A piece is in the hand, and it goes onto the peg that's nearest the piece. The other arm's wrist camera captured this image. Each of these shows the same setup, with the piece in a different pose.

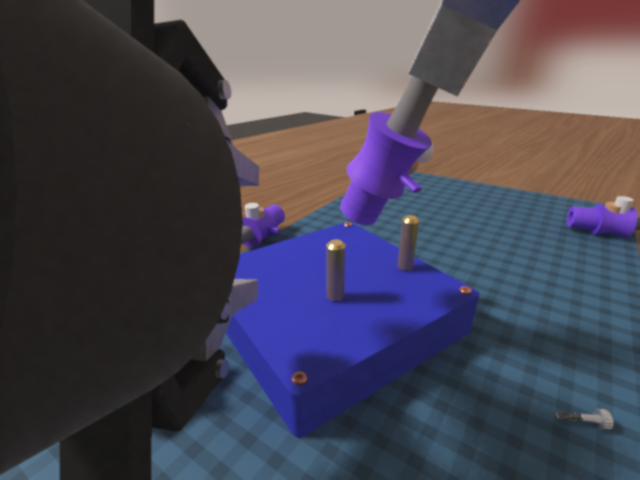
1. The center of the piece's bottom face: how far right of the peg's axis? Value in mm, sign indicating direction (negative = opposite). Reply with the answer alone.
9
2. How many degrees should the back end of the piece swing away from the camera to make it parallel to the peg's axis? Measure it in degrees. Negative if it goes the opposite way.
12
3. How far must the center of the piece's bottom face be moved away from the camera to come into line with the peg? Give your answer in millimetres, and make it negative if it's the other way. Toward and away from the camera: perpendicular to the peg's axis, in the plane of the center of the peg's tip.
2
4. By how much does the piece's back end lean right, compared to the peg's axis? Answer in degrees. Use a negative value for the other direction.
21
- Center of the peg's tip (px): (336, 242)
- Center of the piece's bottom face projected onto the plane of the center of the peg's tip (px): (357, 244)
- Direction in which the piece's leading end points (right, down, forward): [-0.33, 0.71, 0.63]
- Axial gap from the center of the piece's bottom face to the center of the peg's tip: 15 mm

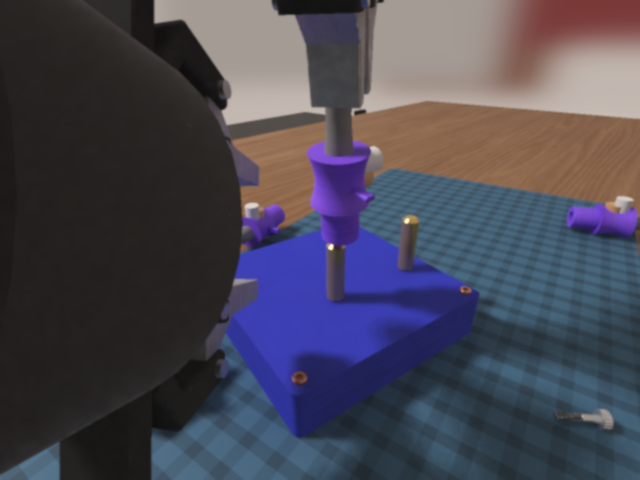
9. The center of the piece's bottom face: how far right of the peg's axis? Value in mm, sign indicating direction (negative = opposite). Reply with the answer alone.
2
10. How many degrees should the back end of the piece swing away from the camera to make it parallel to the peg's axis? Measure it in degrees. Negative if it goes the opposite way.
8
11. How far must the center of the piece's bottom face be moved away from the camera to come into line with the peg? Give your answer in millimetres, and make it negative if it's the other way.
0
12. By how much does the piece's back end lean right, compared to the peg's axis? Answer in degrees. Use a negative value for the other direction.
-2
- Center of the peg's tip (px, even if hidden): (336, 242)
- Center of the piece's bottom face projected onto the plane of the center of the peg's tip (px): (340, 242)
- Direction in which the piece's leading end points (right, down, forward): [0.04, 0.80, 0.59]
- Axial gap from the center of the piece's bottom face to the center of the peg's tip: 4 mm

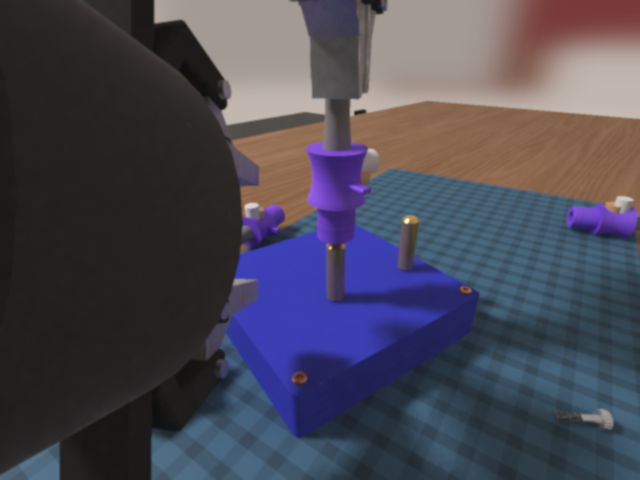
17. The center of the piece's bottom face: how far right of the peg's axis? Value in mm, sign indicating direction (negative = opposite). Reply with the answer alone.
0
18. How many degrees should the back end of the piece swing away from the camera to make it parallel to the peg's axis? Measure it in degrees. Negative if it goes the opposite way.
0
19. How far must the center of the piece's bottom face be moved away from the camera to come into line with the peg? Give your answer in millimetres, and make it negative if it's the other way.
0
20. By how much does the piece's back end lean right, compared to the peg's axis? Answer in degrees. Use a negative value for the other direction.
0
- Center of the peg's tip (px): (336, 242)
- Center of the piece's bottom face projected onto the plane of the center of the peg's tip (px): (336, 242)
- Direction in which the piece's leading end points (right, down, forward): [0.01, 0.88, 0.48]
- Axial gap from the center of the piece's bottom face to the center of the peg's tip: 3 mm
